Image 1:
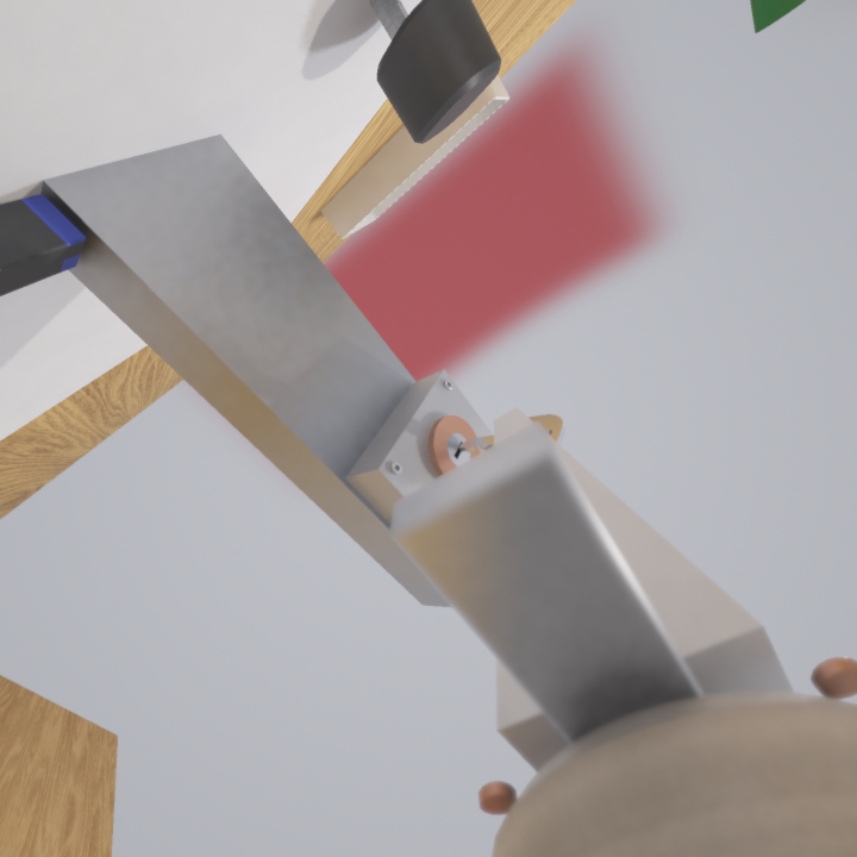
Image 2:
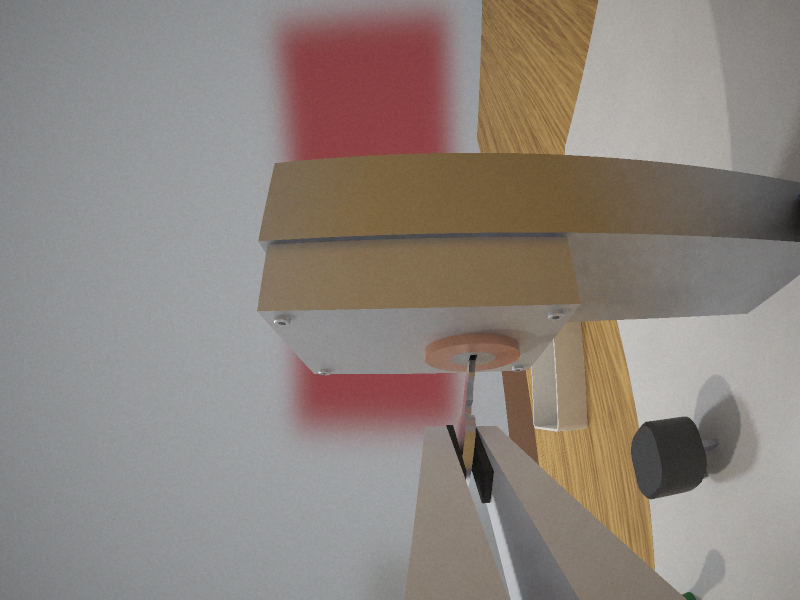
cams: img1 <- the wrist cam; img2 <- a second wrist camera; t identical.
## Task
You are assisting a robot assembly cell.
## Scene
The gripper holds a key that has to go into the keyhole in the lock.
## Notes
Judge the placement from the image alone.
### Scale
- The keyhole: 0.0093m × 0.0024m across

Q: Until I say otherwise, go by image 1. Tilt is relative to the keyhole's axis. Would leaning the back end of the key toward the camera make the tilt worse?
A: No

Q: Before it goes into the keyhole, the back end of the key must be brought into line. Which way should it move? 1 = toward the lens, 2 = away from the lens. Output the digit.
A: 1

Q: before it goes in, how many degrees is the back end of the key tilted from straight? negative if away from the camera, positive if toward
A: -5°

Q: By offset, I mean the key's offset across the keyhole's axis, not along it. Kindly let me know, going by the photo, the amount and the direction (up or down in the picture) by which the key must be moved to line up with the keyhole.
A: Down, 0.8 mm

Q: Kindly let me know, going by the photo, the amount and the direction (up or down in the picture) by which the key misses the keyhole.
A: Up, 0.8 mm

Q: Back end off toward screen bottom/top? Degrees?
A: Toward screen bottom, 6°

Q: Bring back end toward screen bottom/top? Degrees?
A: Toward screen top, 6°

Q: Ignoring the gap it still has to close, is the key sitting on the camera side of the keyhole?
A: No

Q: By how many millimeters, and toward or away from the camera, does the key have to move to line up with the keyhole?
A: 1.3 mm toward the camera.

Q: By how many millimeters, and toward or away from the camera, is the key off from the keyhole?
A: 1.3 mm away from the camera.
